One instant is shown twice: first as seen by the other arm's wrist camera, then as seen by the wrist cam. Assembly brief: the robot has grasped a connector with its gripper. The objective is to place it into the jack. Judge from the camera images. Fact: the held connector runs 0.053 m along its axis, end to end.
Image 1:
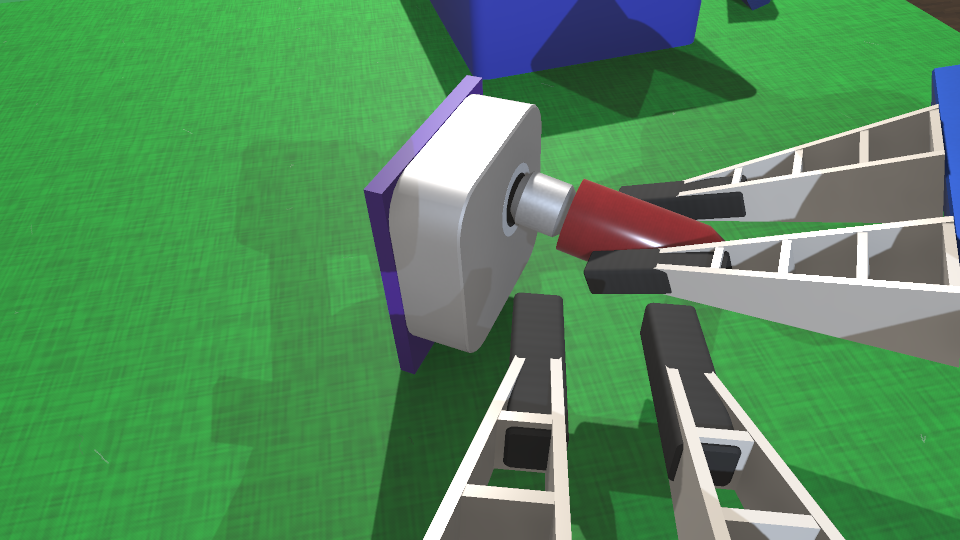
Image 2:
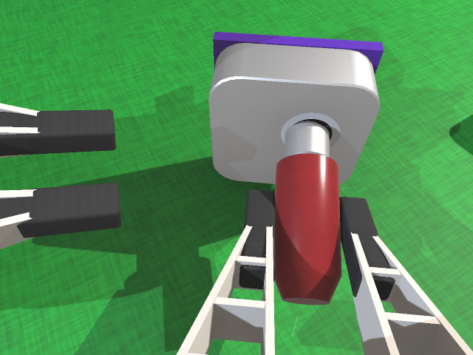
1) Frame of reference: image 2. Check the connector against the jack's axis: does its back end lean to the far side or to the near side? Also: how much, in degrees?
Far side, 11 degrees

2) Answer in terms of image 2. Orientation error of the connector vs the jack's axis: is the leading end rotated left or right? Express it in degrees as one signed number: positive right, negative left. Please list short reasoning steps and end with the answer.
Leading end at (306, 129)
50 mm back along its center line: (305, 290)
If it were straight, that would be at (310, 280)
The difference has a component of 5.0 px left
At about 4.04 px/mm, that's 5.0 / 4.04 = 1.2 mm
Its back end leans asin(1.2 / 50) = 1° that way, so its leading end points right
Final answer: 1

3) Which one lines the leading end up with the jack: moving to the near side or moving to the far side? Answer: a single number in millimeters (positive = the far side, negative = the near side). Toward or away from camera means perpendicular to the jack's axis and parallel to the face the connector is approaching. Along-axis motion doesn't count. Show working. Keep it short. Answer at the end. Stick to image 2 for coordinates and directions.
Image 2: leading end at (306, 129), jack at (310, 134)
Image 1: leading end at (518, 194), jack at (516, 199)
Let g be the gap along the axis, d the offset away from image 2's camera, and s the offset to the right in image 2
s ≈ -1.0 mm
In image 2 it looks -1.6 mm out along the axis: 0.73 g + 0.68 d = -1.6
In image 1 it looks 0.1 mm out along the axis: 0.96 g + 0.22 d + 0.18 s = 0.1
Solving: g = 1.1 mm, d = -3.5 mm
Final answer: 3.5

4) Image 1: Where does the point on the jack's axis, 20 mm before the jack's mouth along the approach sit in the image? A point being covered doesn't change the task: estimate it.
(592, 217)

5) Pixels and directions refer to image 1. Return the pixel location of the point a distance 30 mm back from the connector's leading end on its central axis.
(631, 238)

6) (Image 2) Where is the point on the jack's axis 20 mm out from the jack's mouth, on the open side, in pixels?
(311, 183)

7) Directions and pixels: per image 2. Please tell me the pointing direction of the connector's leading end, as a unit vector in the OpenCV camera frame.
[0.09, -0.90, 0.43]

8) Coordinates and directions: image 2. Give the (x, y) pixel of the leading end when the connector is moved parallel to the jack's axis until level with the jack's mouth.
(306, 127)

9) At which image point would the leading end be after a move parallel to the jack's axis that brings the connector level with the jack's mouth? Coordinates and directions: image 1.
(514, 193)

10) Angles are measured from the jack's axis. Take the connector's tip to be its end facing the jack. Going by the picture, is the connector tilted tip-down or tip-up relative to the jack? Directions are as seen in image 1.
tip-up

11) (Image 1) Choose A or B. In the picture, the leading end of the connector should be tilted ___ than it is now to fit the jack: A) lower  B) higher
A
